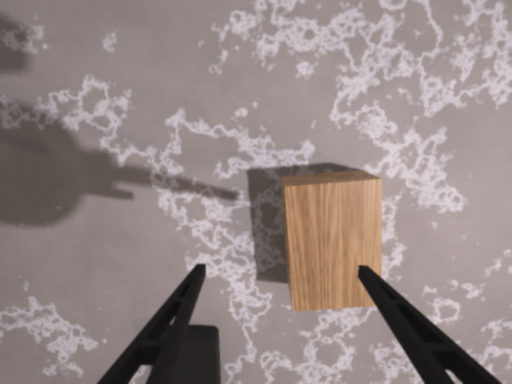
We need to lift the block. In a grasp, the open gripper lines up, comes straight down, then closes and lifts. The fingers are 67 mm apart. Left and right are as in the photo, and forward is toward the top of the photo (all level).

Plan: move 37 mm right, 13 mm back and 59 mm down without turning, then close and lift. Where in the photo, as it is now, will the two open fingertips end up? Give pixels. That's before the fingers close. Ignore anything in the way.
(279, 244) and (384, 245)

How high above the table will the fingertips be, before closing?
29 mm

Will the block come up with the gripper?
Yes

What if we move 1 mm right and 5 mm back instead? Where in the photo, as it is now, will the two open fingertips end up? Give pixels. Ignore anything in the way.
(208, 279) and (358, 281)

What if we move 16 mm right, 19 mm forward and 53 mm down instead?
(246, 198) and (358, 199)

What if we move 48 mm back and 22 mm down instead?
(216, 328) and (338, 330)

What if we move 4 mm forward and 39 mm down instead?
(217, 230) and (336, 231)

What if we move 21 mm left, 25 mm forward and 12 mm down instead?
(162, 206) and (307, 208)

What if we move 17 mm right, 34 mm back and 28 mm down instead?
(247, 301) and (367, 303)
